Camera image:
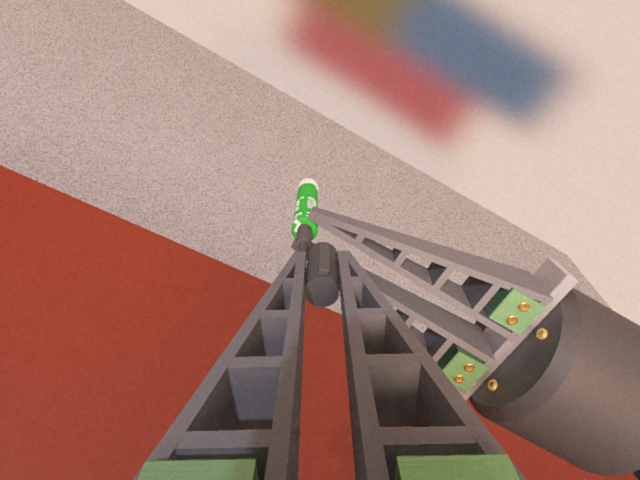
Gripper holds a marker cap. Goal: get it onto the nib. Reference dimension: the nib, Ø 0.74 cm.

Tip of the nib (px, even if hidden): (302, 254)
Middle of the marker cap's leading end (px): (322, 254)
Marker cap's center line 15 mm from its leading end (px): (322, 272)
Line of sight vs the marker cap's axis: 26°
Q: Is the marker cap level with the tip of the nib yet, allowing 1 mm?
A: Yes
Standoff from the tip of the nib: 0.3 mm
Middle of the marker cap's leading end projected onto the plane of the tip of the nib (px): (322, 254)
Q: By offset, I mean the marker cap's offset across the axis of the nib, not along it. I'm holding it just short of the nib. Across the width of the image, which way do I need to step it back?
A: To the left.
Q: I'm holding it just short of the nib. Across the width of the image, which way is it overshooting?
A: To the right.
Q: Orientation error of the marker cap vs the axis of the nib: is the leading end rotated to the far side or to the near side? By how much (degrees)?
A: 0°
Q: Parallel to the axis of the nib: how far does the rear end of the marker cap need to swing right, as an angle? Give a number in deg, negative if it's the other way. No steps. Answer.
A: 1
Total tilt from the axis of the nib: 1°
